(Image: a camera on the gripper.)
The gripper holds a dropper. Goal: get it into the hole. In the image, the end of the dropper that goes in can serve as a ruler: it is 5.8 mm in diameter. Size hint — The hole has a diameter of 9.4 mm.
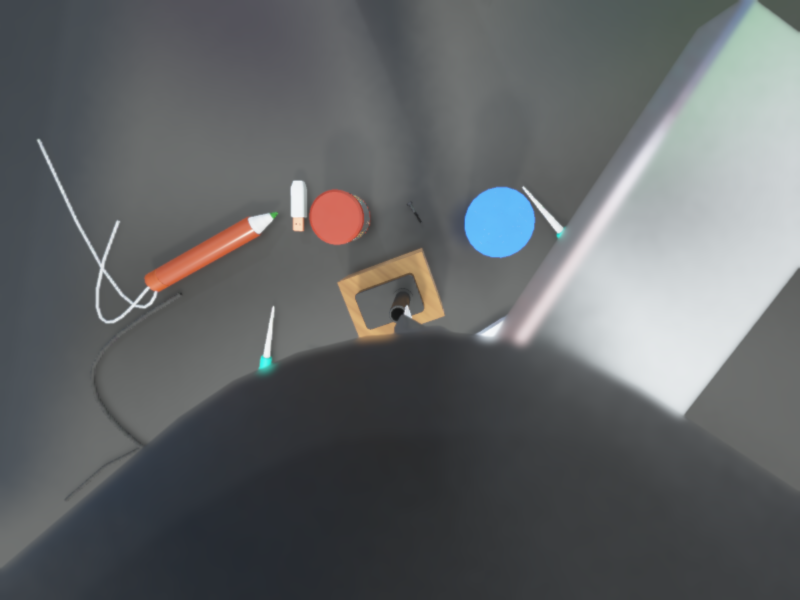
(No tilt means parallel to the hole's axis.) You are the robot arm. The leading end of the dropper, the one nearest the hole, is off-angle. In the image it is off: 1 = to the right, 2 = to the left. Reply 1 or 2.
2
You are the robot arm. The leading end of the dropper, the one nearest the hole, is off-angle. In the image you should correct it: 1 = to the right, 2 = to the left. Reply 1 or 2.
1
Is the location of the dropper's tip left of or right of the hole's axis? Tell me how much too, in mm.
Right, 8 mm
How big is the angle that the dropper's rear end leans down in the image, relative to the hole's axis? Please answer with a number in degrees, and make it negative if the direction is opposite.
-1
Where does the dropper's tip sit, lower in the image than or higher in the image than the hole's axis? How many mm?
Higher, 15 mm
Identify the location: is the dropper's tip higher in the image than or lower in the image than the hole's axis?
Higher
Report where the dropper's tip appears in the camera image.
(406, 306)
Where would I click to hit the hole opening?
(398, 314)
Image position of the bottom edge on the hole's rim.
(398, 321)
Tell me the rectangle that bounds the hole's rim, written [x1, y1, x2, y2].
[390, 307, 405, 321]
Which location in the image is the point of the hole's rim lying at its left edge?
(390, 314)
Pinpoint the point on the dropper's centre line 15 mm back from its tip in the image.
(407, 312)
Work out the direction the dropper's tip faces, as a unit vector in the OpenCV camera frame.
[0.00, -0.18, 0.98]
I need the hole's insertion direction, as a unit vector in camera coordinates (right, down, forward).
[0.06, -0.20, 0.98]
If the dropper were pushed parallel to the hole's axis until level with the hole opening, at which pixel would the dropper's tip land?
(410, 291)
